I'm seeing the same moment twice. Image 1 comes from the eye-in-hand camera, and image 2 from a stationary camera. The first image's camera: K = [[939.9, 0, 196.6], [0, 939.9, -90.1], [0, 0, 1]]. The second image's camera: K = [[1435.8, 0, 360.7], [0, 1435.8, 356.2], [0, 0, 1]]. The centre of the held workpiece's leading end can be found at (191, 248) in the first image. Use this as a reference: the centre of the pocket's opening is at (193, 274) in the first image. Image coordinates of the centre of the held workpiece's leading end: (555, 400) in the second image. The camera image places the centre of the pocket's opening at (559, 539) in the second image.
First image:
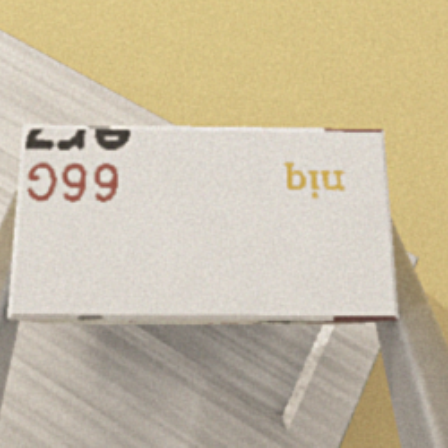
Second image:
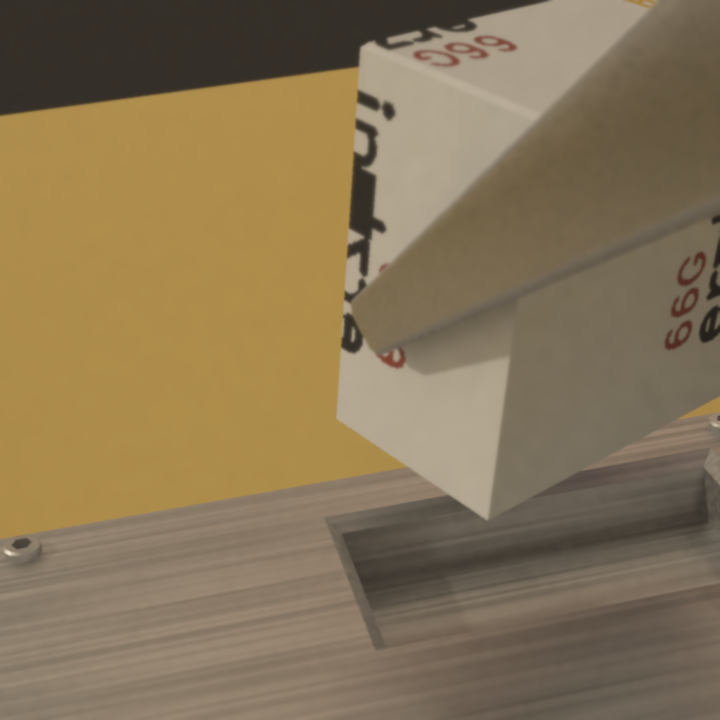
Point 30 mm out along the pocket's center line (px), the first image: (193, 238)
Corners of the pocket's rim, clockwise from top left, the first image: (116, 151), (343, 280), (282, 415), (44, 267)
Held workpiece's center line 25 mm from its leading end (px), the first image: (197, 236)
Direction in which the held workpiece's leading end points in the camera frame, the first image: [-0.05, 0.41, 0.91]
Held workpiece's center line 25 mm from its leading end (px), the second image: (582, 232)
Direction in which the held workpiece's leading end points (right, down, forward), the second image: [-0.06, 0.86, 0.51]
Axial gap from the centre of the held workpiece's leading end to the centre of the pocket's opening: 2.2 cm
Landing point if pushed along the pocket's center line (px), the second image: (557, 540)
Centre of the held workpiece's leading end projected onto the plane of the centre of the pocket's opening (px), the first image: (191, 274)

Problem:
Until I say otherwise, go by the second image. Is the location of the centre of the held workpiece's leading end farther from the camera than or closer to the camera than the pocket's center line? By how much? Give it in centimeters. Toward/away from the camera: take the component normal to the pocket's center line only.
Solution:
0.0 cm

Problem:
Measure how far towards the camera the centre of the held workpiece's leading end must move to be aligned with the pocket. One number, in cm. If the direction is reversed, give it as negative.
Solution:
0.0

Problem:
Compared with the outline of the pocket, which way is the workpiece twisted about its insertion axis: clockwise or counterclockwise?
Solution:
It's twisted counterclockwise.

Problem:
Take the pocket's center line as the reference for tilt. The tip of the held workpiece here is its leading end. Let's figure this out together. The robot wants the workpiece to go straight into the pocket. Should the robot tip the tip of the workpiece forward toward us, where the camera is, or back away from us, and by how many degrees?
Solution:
Forward toward us, 4 degrees.

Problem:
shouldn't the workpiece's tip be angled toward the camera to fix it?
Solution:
yes

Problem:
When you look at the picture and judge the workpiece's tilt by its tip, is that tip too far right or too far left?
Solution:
The tip is too far left.

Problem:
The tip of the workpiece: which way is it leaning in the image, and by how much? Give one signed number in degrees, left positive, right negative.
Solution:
8°

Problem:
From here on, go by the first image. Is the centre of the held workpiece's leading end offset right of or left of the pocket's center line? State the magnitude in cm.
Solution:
0.0 cm
